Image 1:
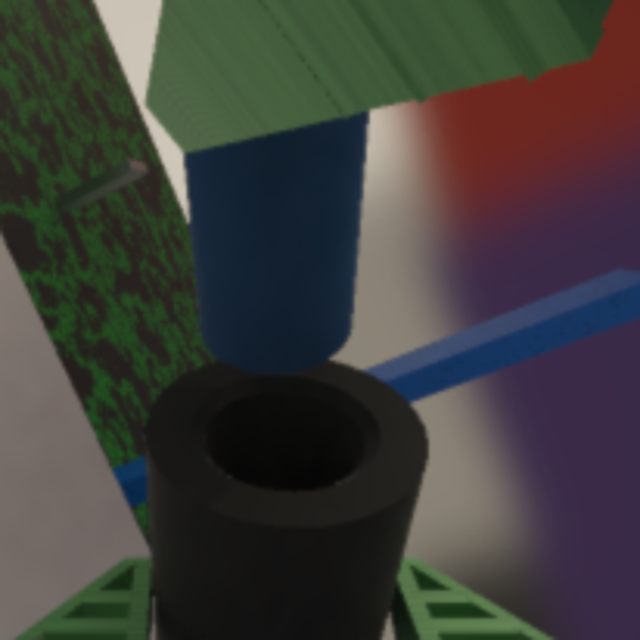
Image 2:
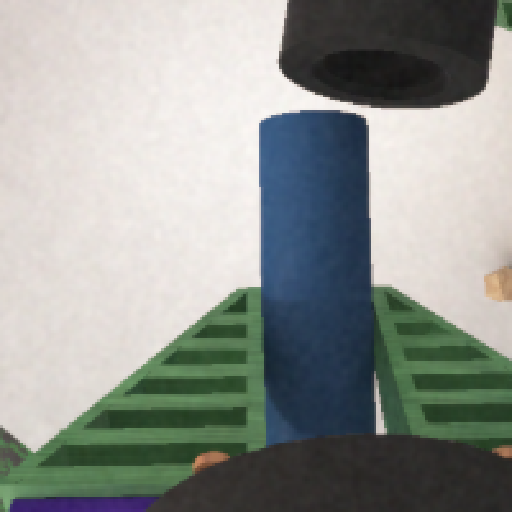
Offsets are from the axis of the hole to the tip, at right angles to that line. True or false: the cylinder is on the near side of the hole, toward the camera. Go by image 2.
False
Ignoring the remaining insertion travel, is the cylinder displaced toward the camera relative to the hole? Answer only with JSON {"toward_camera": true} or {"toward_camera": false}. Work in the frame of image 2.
{"toward_camera": false}
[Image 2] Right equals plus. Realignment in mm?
11.3 mm
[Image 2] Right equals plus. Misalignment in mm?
-11.3 mm
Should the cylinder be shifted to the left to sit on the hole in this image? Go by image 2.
No
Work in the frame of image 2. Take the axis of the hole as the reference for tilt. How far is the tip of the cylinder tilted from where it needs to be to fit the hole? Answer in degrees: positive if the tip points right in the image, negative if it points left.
-9°
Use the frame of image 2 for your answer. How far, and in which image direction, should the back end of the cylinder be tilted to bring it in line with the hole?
9° to the left
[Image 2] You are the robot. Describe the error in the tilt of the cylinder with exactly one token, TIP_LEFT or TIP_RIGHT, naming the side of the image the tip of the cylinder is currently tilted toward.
TIP_LEFT
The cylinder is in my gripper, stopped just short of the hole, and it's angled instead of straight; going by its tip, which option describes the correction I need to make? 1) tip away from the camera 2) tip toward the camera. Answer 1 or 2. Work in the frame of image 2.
1
